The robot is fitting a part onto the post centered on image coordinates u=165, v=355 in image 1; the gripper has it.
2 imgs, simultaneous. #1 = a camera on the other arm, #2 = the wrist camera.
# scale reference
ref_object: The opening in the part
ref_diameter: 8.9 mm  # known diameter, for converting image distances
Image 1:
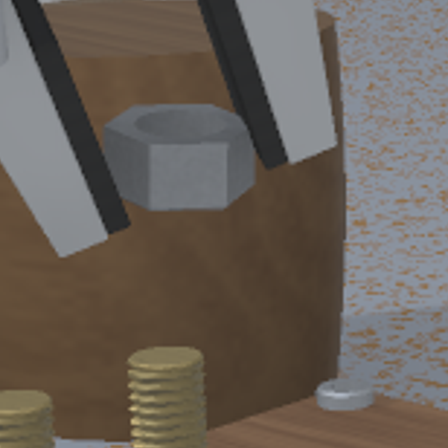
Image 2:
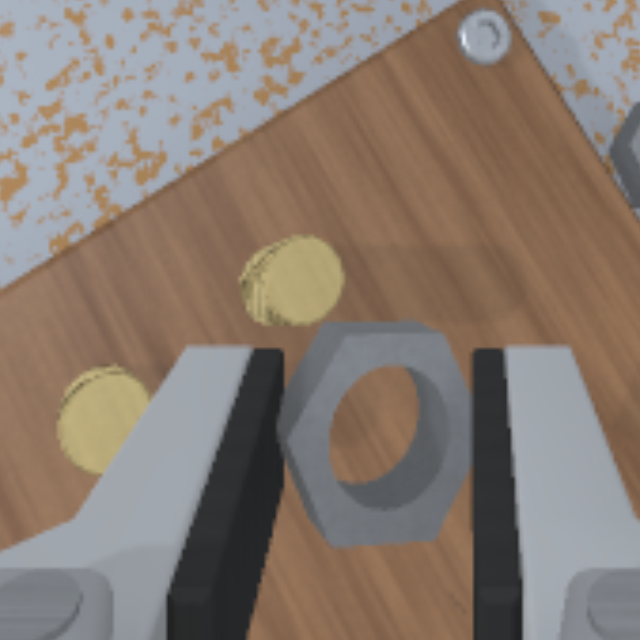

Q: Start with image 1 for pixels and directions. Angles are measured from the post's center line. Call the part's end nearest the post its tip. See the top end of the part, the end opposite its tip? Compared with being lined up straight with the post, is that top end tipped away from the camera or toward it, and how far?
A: Toward the camera, 7 degrees.
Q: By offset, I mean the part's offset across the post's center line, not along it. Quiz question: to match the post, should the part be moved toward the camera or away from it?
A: Away from it
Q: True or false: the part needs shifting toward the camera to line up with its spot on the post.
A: False
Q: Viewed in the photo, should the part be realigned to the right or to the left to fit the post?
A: Left
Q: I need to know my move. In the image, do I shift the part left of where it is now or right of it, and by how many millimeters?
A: Left of it, 2.2 mm
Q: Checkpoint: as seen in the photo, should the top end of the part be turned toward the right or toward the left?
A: left
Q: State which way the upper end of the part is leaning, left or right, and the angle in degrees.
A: Right, 3 degrees
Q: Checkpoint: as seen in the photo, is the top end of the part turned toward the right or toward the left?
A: right
